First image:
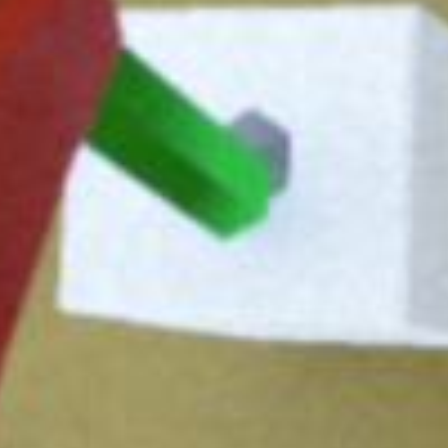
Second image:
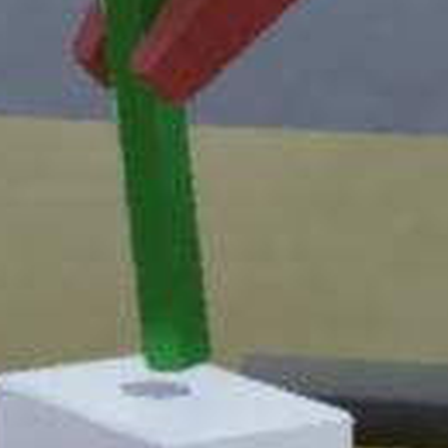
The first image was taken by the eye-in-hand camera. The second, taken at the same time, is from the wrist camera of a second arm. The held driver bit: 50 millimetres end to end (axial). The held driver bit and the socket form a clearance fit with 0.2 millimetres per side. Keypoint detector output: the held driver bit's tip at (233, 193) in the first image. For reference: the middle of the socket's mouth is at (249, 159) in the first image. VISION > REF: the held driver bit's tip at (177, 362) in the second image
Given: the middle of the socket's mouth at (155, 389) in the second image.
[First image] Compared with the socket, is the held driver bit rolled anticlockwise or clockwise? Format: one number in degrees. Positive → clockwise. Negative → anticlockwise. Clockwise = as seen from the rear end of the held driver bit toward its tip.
0

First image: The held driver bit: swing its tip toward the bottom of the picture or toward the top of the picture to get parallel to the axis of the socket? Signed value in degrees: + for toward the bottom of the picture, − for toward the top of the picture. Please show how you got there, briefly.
Tip at (233, 193)
10 mm back along its center line: (162, 140)
If it were straight, that would be at (158, 169)
The difference has a component of 29.3 px toward the top of the picture
At about 16.78 px/mm, that's 29.3 / 16.78 = 1.7 mm
Its rear end leans asin(1.7 / 10) = 10° that way, so its tip points toward the bottom of the picture
So: -10

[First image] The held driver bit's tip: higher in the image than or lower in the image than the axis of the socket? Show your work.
Tip at (233, 193), socket at (249, 159)
Gap along the axis ≈ 2.3 mm
Pushed straight in, it lands at (248, 197)
Its miss has a component of 36.4 px toward the bottom of the picture
Scale that way ≈ 15.11 px/mm
Offset = 36.4 / 15.11 = 2.4 mm
So: Lower

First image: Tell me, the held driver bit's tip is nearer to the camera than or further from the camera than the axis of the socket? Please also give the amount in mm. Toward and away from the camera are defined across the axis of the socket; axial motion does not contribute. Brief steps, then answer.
The first image: tip at (233, 193), socket at (249, 159)
The second image: tip at (177, 362), socket at (155, 389)
Let g be the gap along the axis, d the offset away from the first image's camera, and s the offset downward in the first image
s ≈ 2.4 mm
In the first image it looks 0.4 mm out along the axis: 0.48 g + 0.88 d - 0.02 s = 0.4
In the second image it looks 2.6 mm out along the axis: 0.97 g - 0.23 d + 0.09 s = 2.6
Solving: g = 2.3 mm, d = -0.7 mm
So: 0.7 mm nearer

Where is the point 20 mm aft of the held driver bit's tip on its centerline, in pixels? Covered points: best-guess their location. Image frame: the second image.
(154, 153)

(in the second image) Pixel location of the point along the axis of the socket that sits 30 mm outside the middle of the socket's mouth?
(169, 63)

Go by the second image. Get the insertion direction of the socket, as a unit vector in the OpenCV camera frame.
[0.00, 0.96, 0.27]

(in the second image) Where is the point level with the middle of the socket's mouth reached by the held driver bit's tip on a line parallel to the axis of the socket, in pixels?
(176, 385)

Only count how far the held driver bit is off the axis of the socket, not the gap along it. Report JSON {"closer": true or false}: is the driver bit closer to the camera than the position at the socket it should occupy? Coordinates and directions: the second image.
{"closer": false}

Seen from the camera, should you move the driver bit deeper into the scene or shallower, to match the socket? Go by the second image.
Shallower
